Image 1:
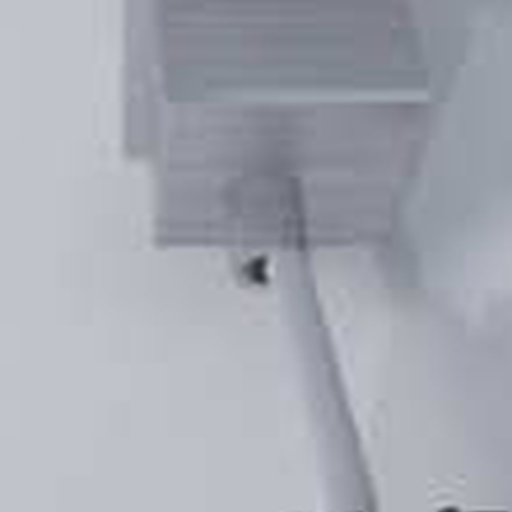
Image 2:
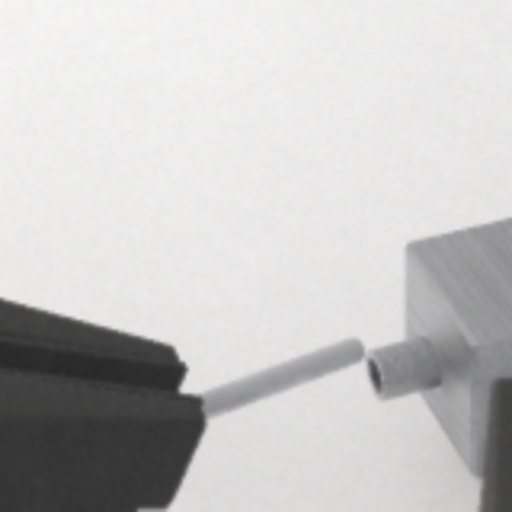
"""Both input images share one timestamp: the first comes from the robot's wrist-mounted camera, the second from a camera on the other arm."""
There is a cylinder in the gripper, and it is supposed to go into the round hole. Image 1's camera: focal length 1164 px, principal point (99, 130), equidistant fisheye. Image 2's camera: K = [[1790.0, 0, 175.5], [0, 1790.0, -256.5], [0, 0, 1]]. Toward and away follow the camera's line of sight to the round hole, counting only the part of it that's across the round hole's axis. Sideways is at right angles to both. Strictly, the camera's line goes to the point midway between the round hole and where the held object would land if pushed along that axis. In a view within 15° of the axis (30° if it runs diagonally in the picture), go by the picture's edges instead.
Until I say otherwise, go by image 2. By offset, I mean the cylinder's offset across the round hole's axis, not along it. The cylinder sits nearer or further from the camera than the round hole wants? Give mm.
Nearer, 4.3 mm.
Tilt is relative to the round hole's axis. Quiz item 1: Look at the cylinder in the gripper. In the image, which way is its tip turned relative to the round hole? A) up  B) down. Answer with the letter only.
A
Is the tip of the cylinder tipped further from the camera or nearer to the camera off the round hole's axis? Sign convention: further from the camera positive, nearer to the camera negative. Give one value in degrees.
6
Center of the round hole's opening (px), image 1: (271, 269)
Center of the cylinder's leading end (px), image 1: (282, 250)
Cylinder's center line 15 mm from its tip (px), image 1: (321, 390)
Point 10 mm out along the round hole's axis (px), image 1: (281, 357)
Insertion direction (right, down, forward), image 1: [-0.01, -0.76, 0.65]
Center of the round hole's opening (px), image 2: (375, 375)
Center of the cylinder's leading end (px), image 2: (363, 346)
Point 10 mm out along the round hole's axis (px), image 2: (315, 391)
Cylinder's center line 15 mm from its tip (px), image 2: (278, 378)
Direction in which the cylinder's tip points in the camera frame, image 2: [0.91, -0.20, 0.38]
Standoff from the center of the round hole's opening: 2.0 mm
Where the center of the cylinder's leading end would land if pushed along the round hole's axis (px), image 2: (375, 343)
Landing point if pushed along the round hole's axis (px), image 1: (280, 232)
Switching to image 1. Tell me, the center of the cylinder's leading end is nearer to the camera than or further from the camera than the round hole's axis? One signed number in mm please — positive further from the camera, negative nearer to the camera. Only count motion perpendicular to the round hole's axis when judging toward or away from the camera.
-6.1
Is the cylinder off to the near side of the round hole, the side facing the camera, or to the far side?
near
